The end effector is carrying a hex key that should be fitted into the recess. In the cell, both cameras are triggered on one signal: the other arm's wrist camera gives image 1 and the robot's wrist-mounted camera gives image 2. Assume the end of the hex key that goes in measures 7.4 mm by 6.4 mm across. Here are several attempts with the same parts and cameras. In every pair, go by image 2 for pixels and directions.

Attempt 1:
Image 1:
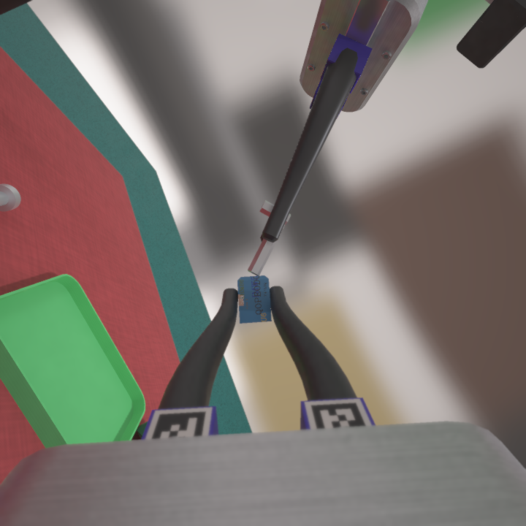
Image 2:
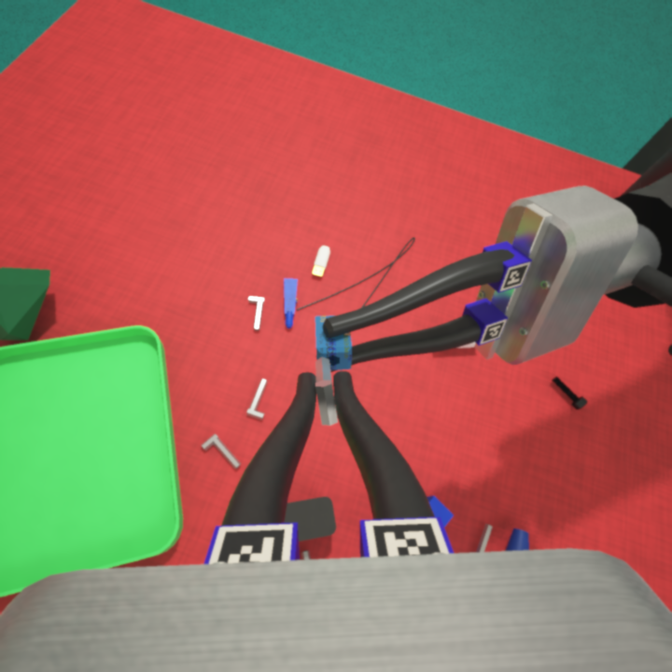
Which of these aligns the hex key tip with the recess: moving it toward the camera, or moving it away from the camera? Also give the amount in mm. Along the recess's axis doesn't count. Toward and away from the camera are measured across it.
Away, 0.2 mm
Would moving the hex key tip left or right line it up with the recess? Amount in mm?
Right, 4.7 mm
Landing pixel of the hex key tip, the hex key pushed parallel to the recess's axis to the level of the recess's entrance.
(322, 361)
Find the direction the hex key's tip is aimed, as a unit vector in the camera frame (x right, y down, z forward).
[-0.05, -0.25, 0.97]

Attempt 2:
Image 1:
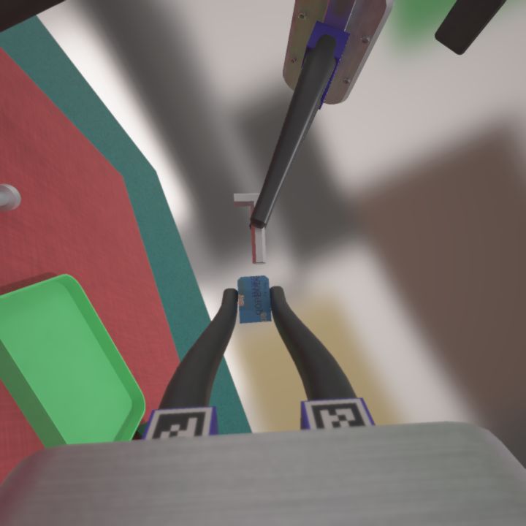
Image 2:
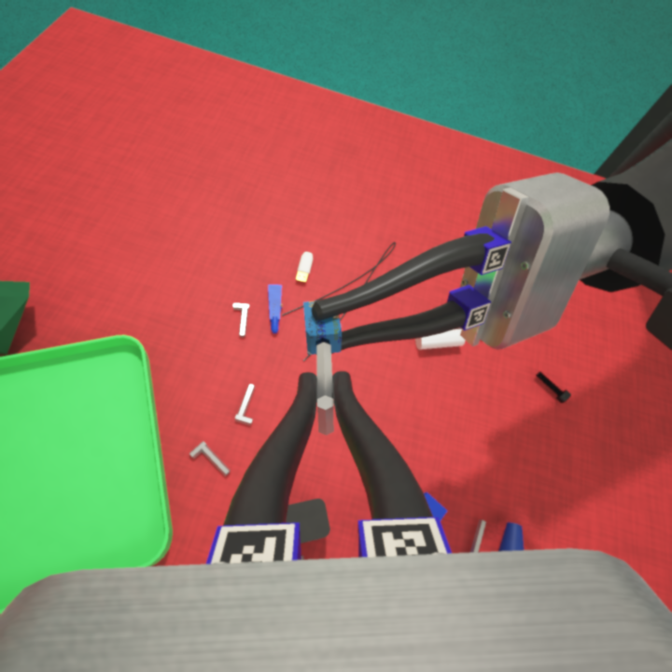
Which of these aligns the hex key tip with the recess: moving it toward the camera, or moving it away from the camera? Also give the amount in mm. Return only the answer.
Away, 3.6 mm
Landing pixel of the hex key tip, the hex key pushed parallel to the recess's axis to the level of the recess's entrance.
(322, 337)
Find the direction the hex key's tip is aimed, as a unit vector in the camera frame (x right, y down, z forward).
[-0.04, -0.65, 0.76]
